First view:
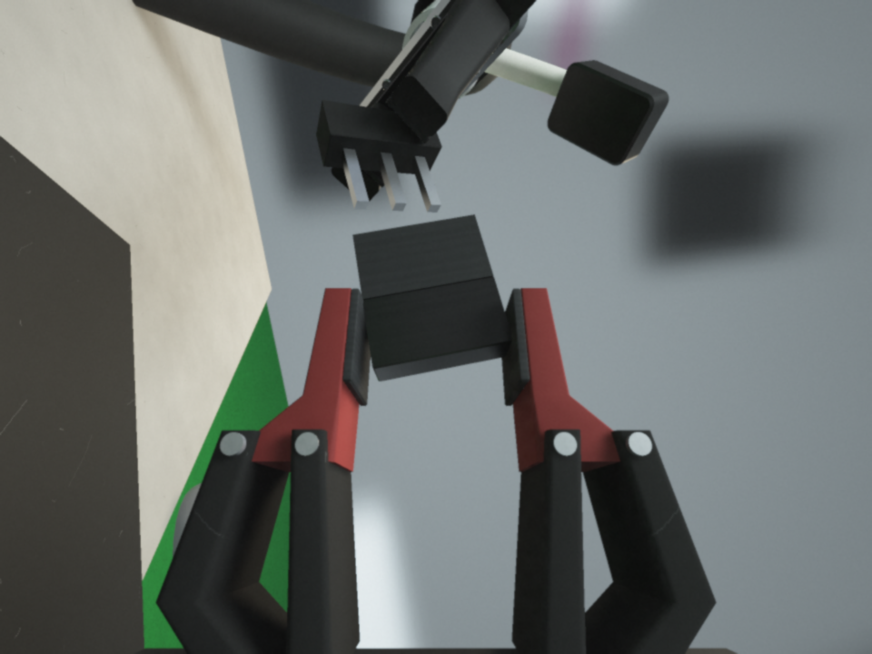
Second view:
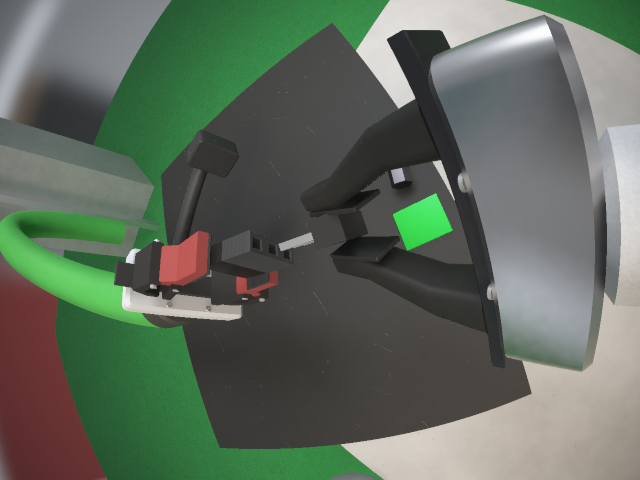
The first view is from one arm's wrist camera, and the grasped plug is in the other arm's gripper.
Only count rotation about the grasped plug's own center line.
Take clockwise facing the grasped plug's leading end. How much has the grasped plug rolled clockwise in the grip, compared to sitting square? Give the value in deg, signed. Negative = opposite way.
-22
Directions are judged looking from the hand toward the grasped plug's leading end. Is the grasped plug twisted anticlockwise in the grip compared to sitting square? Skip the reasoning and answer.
No
